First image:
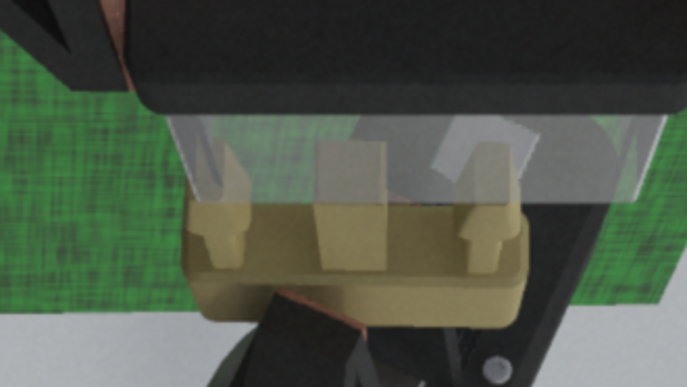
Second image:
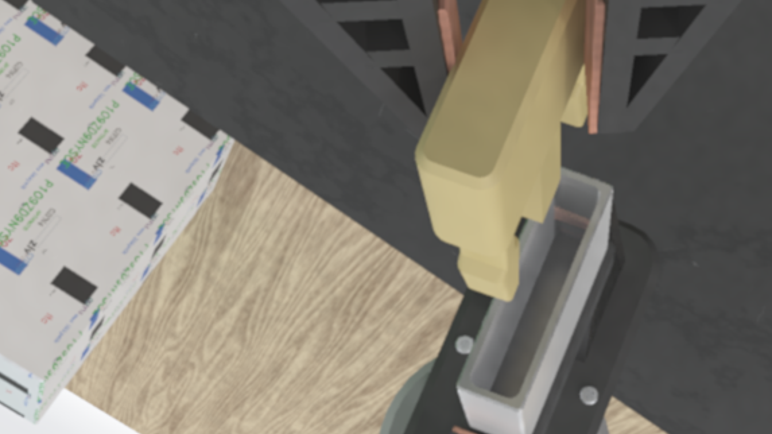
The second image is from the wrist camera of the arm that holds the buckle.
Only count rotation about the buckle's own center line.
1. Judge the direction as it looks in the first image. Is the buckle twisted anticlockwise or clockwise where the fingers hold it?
anticlockwise
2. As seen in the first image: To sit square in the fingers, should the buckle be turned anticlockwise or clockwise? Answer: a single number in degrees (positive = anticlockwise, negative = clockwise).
-24
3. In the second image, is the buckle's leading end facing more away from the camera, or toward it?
away
